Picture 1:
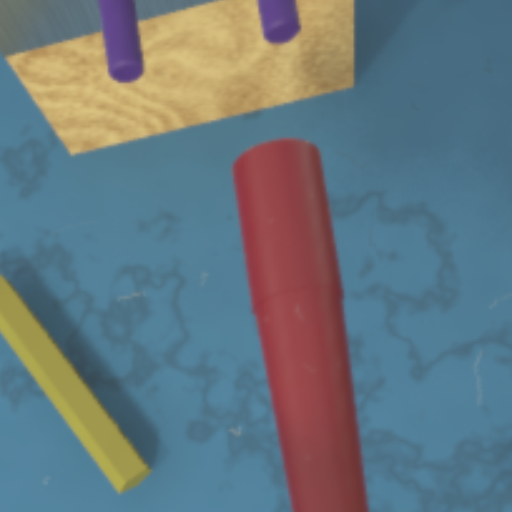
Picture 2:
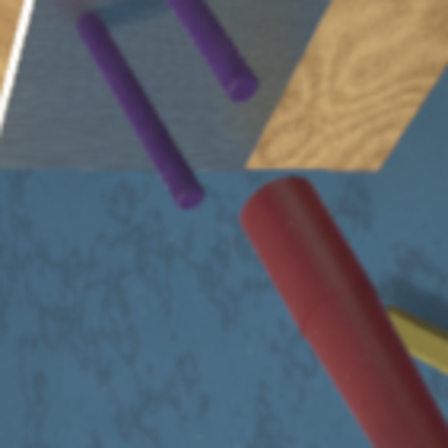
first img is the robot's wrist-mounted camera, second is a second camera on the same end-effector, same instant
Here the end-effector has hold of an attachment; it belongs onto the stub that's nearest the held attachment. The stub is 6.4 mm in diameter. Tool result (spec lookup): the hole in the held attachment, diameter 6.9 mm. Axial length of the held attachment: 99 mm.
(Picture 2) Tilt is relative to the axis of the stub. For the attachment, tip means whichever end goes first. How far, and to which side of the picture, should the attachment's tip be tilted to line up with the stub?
2° to the left
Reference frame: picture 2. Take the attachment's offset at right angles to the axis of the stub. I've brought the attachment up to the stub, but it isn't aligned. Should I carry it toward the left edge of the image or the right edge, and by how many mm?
The right edge, 6.2 mm
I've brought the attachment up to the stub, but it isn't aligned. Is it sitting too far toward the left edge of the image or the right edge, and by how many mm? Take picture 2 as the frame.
The left edge, 6.2 mm
